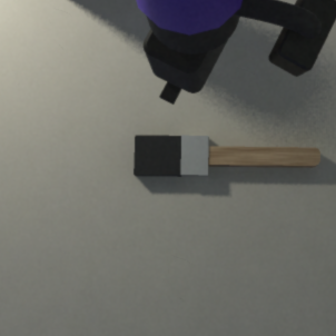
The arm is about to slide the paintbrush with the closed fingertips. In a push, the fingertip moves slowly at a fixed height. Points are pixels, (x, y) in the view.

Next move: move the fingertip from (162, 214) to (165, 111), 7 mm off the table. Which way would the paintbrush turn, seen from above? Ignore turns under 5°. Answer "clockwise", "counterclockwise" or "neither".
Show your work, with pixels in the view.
In the view, it goes mostly up.
The center of mass is at (212, 156).
The push's line passes left of the center of mass.
Pushing up, left of the center of mass, turns it clockwise.
Answer: clockwise
